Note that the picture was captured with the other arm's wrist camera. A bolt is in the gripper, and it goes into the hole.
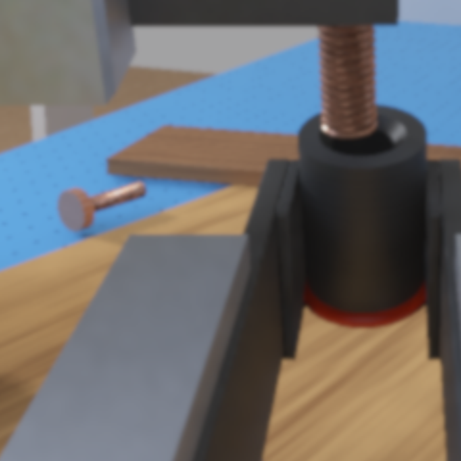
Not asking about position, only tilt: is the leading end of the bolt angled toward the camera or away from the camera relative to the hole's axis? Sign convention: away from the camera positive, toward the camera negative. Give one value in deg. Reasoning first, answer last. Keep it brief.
If it were straight, the bolt would be seen about 61° from end-on
It's seen about 63° from end-on
Its tail end leans 63 - 61 = 2° away from the camera, so its leading end points toward the camera
Final answer: -2
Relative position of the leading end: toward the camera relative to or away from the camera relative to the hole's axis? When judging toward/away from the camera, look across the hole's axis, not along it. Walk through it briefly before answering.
Leading end at [349, 126], hole at [362, 133]
Gap along the axis ≈ 0.8 mm
Pushed straight in, it lands at [349, 130]
Its miss has a component of 3.3 px away from the camera
Scale that way ≈ 3.47 px/mm
Offset = 3.3 / 3.47 = 1.0 mm
Final answer: Away
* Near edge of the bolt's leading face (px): [349, 138]
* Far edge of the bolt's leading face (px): [349, 114]
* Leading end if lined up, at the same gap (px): [362, 129]
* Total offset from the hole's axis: 2.1 mm
